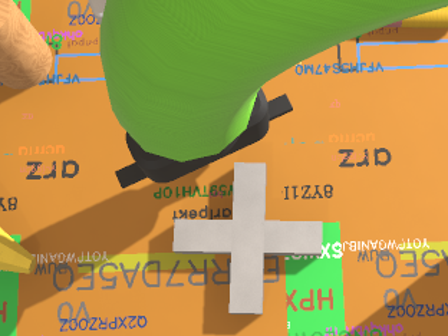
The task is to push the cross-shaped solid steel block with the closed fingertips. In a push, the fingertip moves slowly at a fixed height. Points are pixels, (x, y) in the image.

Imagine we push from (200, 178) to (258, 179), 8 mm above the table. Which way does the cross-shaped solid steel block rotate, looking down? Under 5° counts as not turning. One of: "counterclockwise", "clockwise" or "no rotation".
clockwise
